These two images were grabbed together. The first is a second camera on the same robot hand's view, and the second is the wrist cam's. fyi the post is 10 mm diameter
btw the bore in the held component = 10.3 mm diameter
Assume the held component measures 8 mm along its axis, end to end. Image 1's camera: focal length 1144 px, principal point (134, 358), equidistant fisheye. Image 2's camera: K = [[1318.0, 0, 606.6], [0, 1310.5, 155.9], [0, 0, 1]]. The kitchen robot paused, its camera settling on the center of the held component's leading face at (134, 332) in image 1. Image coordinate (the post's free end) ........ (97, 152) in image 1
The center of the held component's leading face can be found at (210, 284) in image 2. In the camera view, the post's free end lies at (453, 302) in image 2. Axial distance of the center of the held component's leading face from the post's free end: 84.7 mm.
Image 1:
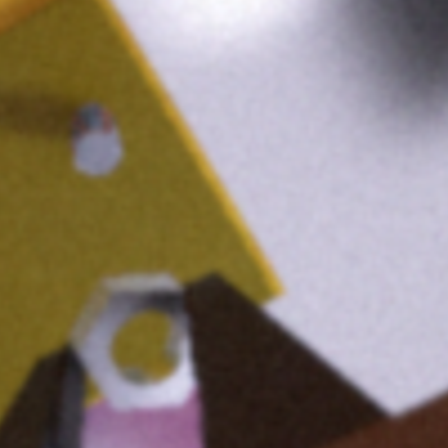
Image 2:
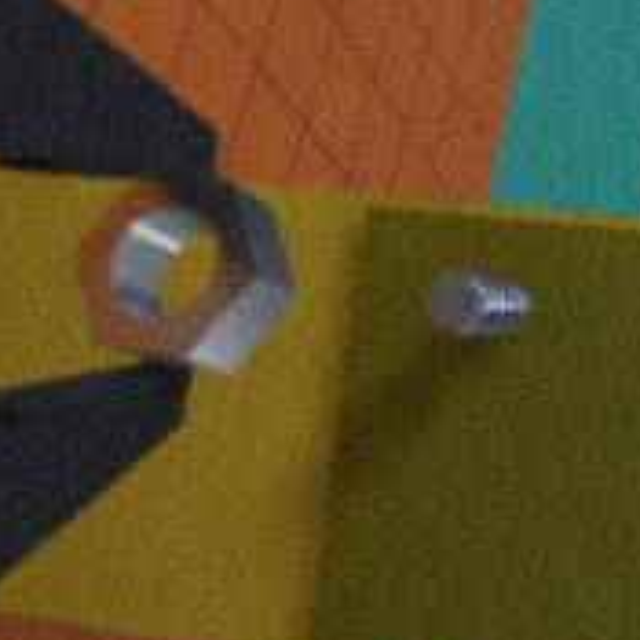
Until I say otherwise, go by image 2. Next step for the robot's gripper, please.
Tilt the held component's tail end 11 degrees toward the bottom of the picture, pivoting on its leading end. Shift the held component 0.8 mm toward the top of the picture and 4.3 mm further from the camera. Then slide it straight on.

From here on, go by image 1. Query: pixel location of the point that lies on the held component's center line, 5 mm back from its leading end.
(142, 342)

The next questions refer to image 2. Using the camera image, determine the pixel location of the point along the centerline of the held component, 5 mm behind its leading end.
(183, 271)

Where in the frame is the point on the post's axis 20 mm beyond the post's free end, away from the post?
(409, 297)

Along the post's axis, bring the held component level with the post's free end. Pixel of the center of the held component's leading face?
(478, 310)

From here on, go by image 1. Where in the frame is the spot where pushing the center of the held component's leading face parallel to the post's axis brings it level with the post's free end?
(104, 171)
